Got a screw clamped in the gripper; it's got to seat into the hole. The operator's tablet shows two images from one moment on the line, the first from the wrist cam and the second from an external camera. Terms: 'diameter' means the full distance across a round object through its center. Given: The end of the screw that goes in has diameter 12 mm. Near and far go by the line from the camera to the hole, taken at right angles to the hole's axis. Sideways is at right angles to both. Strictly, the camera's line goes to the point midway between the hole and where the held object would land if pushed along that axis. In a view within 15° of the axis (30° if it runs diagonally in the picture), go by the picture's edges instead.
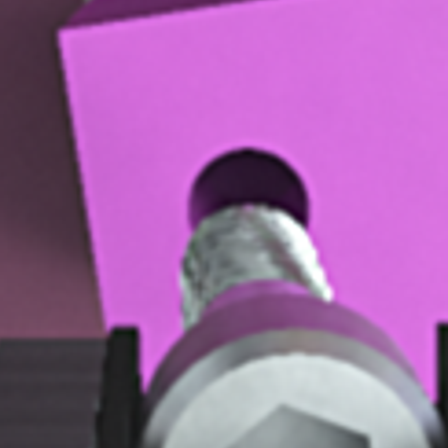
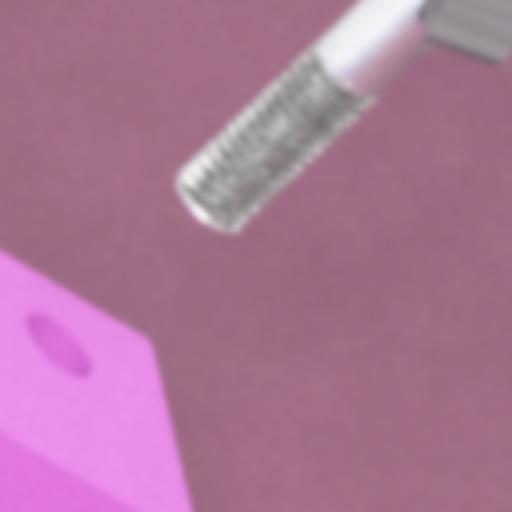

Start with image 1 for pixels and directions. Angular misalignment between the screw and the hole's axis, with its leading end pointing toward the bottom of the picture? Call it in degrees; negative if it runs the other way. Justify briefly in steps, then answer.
Leading end at x=247, y=272
50 mm back along its center line: x=283, y=435
If it were straight, that would be at x=236, y=446
The difference has a component of 11.6 px toward the top of the picture
At about 15.81 px/mm, that's 11.6 / 15.81 = 0.7 mm
Its tail end leans asin(0.7 / 50) = 1° that way, so its leading end points toward the bottom of the picture
Answer: 1
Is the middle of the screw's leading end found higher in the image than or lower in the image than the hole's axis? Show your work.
Leading end at x=247, y=272, hole at x=248, y=209
Gap along the axis ≈ 32.4 mm
Pushed straight in, it lands at x=251, y=201
Its miss has a component of 7.1 px toward the top of the picture
Scale that way ≈ 9.85 px/mm
Offset = 7.1 / 9.85 = 0.7 mm
Answer: Higher
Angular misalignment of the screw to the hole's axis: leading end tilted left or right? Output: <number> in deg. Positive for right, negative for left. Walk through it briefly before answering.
Leading end at x=247, y=272
50 mm back along its center line: x=283, y=435
If it were straight, that would be at x=236, y=446
The difference has a component of 46.3 px right
At about 15.88 px/mm, that's 46.3 / 15.88 = 2.9 mm
Its tail end leans asin(2.9 / 50) = 3° that way, so its leading end points left
Answer: -3
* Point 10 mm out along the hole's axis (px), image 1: x=247, y=228
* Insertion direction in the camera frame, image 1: [0.04, -0.01, 1.00]
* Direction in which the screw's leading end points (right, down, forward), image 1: [-0.02, 0.00, 1.00]
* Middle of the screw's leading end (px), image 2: x=206, y=203
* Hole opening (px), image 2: x=59, y=345
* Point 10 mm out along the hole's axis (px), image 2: x=102, y=300
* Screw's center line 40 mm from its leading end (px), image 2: x=395, y=24
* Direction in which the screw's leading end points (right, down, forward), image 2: [-0.60, 0.66, 0.45]
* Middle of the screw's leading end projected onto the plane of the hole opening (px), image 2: x=62, y=349
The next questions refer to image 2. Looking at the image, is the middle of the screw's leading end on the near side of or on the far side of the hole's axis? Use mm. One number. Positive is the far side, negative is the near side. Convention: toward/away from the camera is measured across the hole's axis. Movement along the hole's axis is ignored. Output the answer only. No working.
0.0
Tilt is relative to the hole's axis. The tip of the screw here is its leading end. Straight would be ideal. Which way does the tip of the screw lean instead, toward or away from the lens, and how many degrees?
Away from the lens, 3°
